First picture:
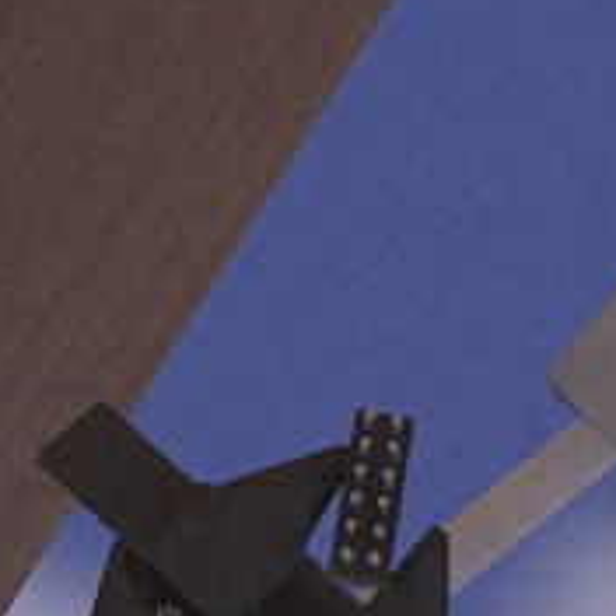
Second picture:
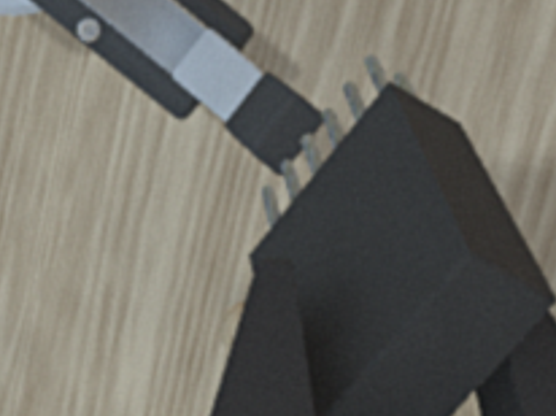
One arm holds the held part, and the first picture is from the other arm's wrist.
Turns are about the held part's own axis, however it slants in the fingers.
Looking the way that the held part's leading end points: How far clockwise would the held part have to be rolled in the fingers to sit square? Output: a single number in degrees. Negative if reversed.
-32

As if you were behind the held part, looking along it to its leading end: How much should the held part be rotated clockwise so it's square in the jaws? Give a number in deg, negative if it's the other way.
-32

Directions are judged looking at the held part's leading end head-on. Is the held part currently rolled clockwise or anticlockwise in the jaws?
anticlockwise

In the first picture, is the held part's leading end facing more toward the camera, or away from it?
toward
